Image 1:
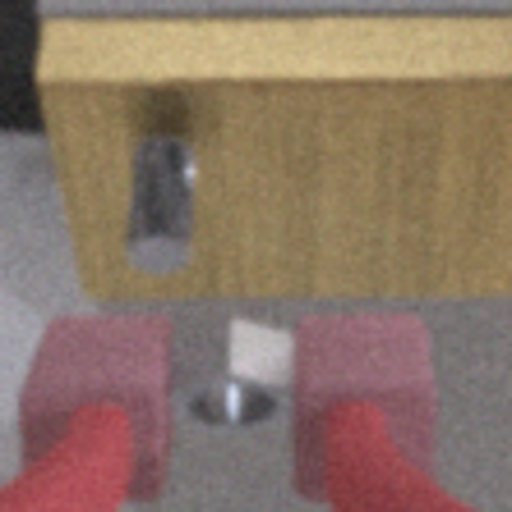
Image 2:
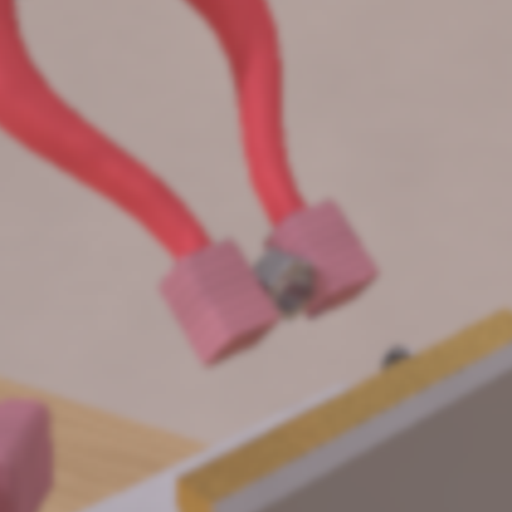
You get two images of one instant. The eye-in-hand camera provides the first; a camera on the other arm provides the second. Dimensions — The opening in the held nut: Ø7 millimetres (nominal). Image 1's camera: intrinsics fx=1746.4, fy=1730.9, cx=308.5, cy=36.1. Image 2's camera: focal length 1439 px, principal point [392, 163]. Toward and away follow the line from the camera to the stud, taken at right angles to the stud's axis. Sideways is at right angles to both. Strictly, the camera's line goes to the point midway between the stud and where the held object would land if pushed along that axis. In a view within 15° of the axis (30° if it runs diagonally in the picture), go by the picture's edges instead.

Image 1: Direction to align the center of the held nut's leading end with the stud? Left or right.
Left

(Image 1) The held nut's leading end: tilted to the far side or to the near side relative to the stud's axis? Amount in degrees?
0 degrees

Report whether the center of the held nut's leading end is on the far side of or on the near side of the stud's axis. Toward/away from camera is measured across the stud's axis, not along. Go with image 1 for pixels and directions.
Near side

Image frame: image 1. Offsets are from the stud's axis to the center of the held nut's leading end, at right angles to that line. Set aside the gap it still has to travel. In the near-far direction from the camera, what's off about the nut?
It's too near the camera.

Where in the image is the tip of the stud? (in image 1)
[158, 258]

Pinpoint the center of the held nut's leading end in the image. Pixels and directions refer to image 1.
[232, 349]

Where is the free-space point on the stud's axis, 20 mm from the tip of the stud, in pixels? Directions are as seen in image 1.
[146, 464]

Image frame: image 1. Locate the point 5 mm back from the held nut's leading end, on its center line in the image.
[232, 405]

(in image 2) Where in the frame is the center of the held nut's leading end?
[293, 291]

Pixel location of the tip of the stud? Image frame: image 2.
[392, 362]

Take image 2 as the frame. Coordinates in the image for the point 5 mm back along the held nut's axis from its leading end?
[270, 279]

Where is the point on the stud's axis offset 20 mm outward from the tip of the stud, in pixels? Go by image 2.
[303, 311]

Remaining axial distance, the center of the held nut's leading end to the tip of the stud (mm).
14.2 mm

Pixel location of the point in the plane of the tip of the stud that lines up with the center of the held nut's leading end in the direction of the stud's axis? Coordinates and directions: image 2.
[358, 327]

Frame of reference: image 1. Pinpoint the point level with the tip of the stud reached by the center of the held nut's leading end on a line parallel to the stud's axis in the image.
[236, 203]

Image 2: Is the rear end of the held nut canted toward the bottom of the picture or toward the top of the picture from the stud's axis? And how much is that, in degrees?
1 degree down
